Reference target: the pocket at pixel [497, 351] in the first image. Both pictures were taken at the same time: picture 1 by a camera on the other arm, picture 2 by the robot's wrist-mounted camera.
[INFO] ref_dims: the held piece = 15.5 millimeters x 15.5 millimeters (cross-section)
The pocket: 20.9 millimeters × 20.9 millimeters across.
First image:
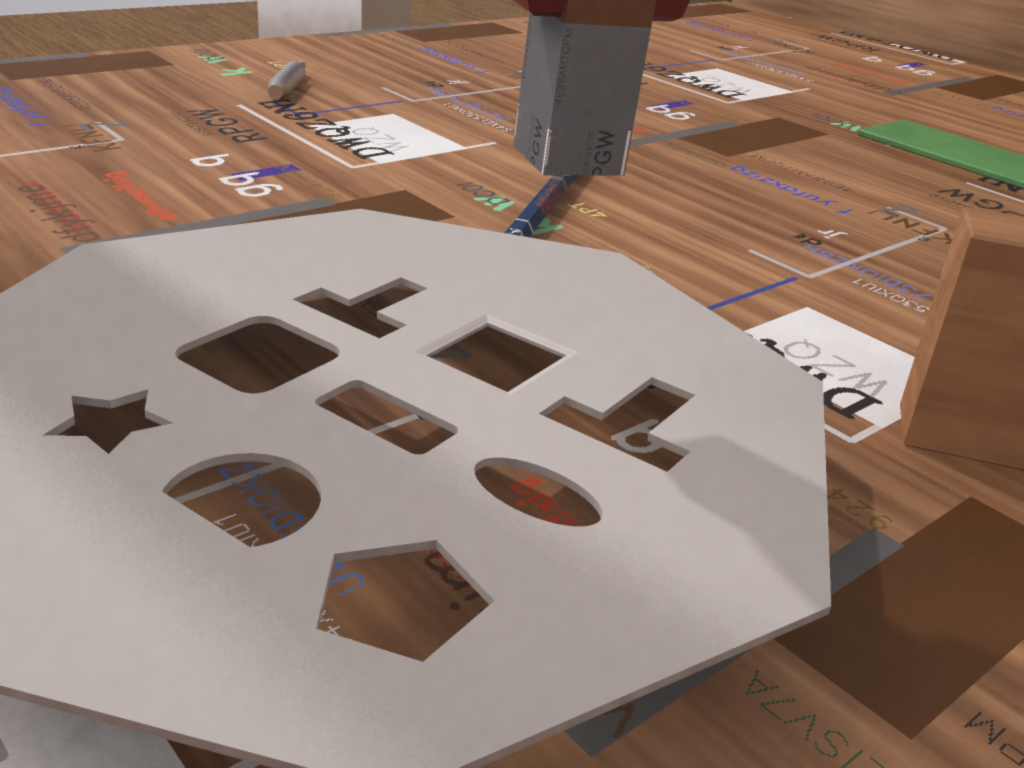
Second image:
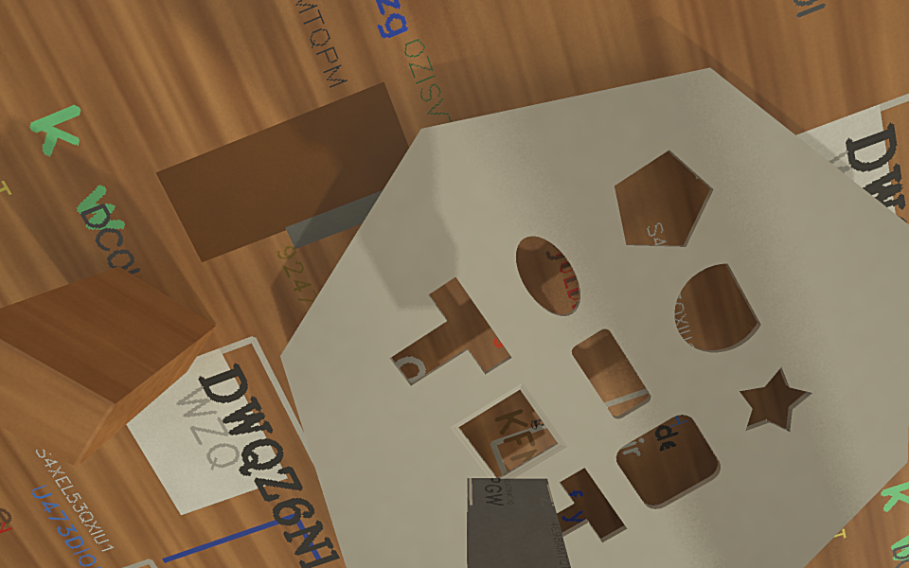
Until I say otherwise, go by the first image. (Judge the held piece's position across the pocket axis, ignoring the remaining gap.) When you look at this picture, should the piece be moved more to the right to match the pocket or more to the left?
left
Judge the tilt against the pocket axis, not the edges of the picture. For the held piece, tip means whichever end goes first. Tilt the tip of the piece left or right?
Right
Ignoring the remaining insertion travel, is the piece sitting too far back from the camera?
No.
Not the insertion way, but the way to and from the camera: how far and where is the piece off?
7.0 mm too close to the camera
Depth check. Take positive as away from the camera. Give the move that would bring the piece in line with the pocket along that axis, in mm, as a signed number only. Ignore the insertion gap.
+7.0
